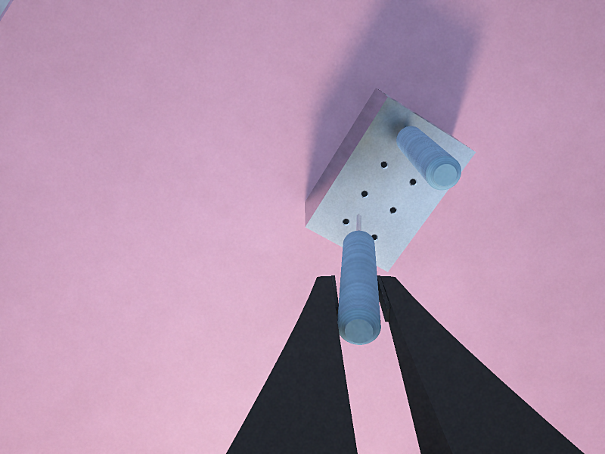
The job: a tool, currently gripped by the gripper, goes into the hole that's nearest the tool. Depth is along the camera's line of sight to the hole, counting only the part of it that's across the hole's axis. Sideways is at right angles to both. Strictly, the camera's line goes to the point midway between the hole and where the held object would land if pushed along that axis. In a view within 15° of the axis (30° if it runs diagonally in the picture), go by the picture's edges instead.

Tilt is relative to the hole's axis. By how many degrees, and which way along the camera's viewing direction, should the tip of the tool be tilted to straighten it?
2.3° toward the camera
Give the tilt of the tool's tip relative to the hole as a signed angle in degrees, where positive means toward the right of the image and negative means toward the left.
+5.8°
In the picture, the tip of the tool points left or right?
right
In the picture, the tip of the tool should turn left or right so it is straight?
left
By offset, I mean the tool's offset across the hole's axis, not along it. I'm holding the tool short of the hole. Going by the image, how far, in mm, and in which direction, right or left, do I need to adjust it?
5.1 mm, right
